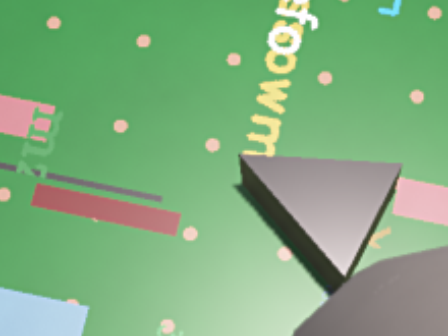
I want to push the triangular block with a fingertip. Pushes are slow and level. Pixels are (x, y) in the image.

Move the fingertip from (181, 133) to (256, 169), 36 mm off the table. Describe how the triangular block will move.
It slides along with almost no turn.
